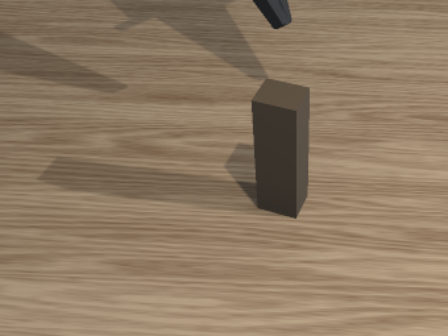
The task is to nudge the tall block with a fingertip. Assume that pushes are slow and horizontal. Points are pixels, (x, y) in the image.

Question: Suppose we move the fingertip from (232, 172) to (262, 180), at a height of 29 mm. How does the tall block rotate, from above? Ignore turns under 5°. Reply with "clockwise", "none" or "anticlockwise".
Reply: anticlockwise
